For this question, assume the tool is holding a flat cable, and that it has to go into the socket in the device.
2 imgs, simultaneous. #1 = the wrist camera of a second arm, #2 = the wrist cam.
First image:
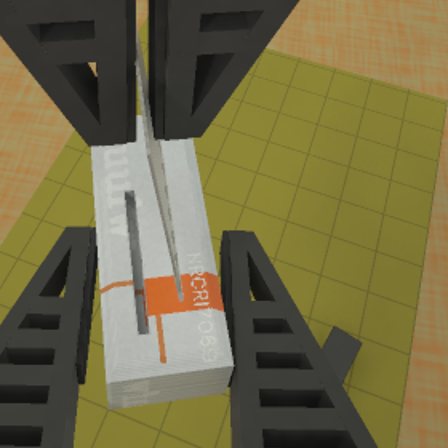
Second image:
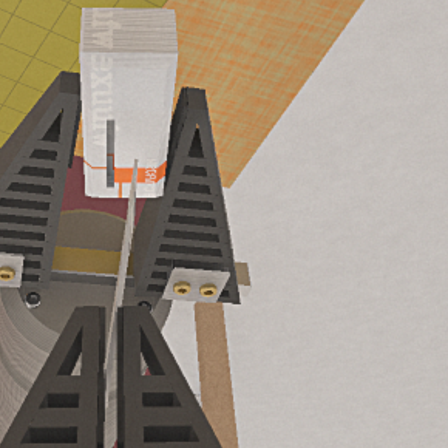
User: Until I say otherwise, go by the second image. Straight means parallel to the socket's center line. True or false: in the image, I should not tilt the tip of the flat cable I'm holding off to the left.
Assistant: False

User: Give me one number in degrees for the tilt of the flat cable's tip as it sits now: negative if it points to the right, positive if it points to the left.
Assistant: -8°

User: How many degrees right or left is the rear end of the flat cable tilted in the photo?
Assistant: 8° left.

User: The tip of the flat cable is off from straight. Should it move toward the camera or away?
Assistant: away

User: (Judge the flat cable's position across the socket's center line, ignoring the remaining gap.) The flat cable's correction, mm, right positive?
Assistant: -5.5 mm

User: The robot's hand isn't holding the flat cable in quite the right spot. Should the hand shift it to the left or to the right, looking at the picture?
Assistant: It should shift it to the left.
